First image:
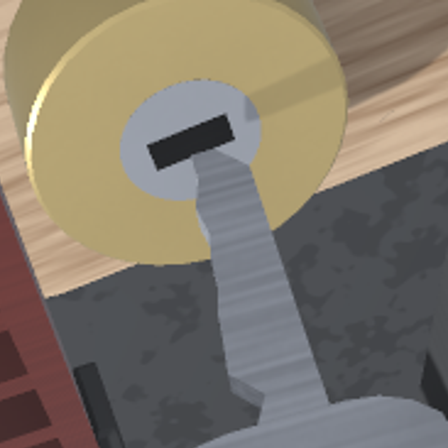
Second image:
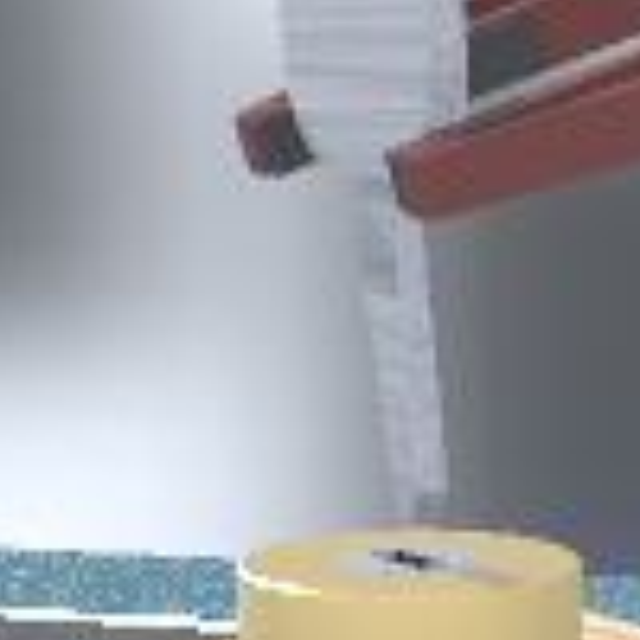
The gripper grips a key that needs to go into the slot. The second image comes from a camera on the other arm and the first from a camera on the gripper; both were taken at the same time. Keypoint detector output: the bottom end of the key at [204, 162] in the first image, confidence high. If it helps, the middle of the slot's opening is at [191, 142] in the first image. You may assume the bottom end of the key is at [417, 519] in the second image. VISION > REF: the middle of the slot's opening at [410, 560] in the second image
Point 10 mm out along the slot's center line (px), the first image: [217, 217]
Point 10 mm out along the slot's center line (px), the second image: [408, 445]
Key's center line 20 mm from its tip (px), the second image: [394, 287]
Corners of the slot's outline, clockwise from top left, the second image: [370, 555], [401, 551], [450, 565], [419, 569]
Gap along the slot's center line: 4 mm
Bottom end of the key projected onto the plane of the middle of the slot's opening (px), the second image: [417, 560]
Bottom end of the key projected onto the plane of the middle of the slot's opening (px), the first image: [195, 136]

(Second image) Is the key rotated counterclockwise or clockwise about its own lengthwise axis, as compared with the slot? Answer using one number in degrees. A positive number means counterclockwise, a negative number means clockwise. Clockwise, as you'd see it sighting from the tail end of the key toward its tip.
-7

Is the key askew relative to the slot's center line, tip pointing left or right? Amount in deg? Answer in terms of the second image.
5 degrees right

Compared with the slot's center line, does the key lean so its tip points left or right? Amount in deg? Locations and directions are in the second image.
5 degrees right

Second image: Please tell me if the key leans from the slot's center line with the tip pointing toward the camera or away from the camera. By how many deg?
1 degree away

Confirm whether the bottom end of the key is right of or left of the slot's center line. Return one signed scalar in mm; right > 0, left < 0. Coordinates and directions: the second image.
1

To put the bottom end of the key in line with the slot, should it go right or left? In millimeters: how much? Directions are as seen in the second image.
1 mm left
